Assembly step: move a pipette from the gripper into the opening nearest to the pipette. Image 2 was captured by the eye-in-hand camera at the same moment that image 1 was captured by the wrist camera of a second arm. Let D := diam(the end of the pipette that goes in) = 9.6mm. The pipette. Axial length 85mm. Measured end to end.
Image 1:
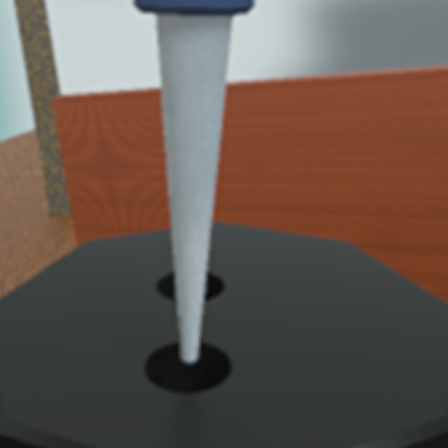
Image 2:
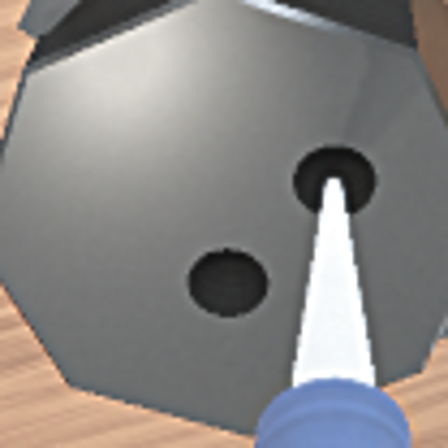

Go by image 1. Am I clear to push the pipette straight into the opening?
Yes. It's lined up and straight, so push it straight in.
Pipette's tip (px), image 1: (189, 357)
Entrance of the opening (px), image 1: (188, 365)
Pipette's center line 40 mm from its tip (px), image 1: (193, 41)
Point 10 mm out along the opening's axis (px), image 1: (189, 288)
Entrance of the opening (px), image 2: (334, 182)
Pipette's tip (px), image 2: (333, 186)
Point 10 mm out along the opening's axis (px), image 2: (334, 226)
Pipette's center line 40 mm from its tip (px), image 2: (333, 406)
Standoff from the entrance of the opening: 1.0 mm
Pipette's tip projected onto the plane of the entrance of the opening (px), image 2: (333, 182)
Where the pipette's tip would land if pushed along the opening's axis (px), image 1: (189, 365)
